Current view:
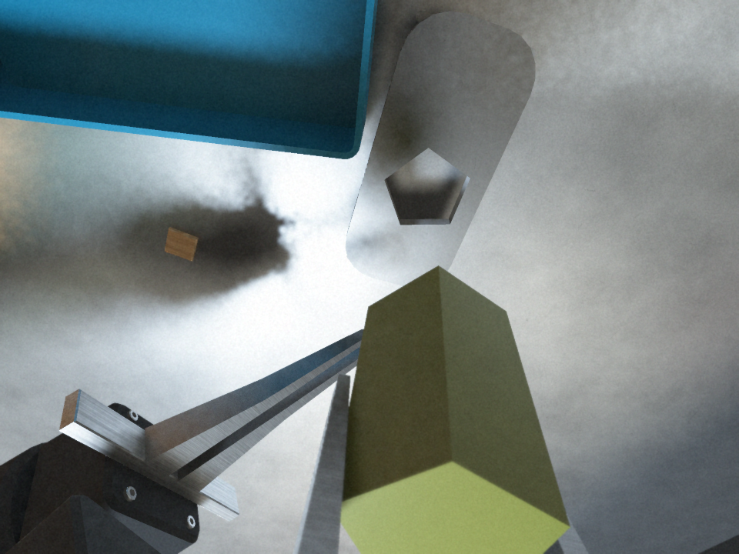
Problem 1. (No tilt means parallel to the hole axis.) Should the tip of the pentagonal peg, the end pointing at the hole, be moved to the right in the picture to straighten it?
No
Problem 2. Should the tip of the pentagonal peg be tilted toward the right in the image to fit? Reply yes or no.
no
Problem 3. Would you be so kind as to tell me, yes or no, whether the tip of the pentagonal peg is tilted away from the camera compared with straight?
Yes
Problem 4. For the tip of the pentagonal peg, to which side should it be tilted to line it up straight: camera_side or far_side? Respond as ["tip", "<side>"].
["tip", "camera_side"]
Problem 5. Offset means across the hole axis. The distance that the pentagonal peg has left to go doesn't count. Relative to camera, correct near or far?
Near
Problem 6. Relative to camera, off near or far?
Far
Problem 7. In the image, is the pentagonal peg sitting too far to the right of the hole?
No
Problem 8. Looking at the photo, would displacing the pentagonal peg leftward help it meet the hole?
No
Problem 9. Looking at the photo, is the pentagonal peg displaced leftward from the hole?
Yes
